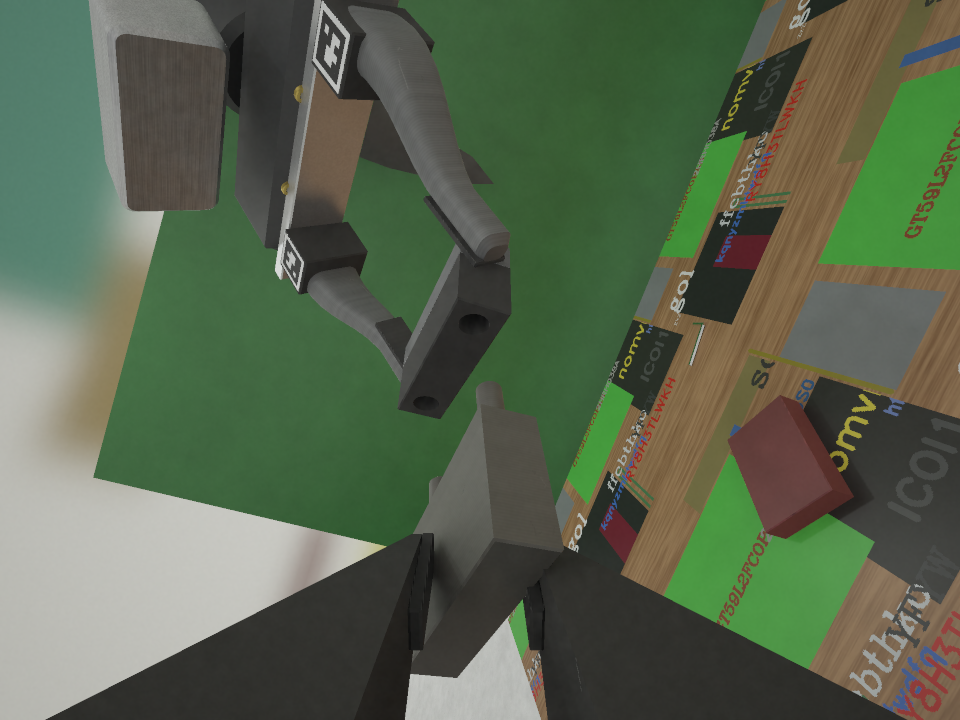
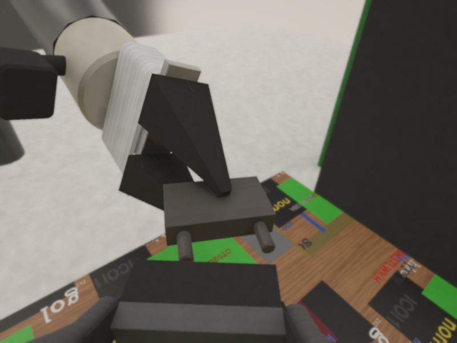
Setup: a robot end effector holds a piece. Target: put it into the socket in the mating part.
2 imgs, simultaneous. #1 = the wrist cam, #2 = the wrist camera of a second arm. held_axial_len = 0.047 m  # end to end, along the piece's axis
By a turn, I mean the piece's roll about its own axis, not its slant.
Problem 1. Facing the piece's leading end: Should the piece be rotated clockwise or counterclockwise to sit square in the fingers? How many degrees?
21.0 deg clockwise

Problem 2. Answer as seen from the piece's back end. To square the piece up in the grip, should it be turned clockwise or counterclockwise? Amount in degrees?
21.0 deg counterclockwise

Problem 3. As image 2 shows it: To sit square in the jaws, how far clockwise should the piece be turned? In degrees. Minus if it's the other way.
21.0

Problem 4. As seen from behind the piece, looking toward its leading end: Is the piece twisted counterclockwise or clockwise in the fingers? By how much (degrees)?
21.0 deg clockwise
